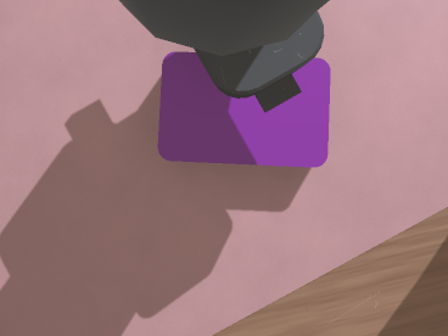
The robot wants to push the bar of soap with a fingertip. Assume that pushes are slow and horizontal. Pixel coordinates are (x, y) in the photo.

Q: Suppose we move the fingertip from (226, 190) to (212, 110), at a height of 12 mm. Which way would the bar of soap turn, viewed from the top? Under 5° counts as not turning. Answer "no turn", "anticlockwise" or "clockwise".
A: clockwise
